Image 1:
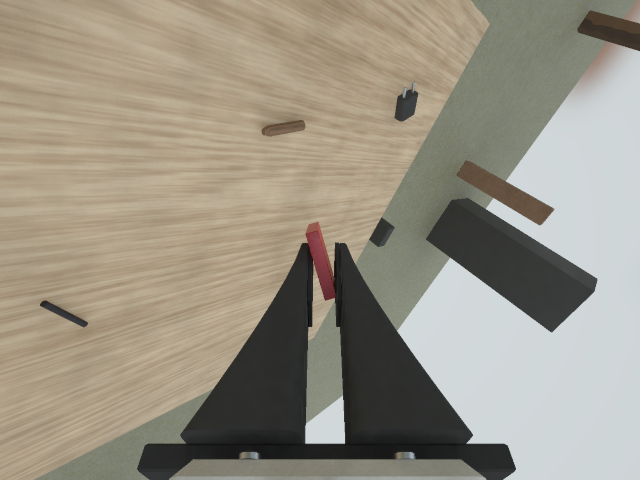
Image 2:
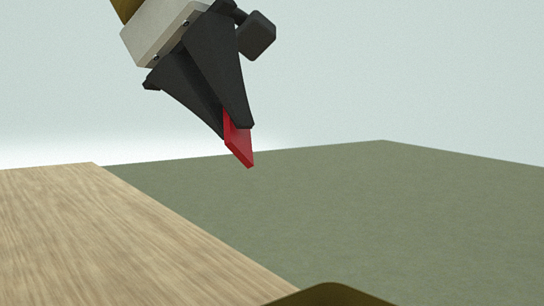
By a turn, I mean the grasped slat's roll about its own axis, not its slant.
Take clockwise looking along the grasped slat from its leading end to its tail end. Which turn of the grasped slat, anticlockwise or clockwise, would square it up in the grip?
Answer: Anticlockwise

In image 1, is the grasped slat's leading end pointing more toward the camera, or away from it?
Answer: Away
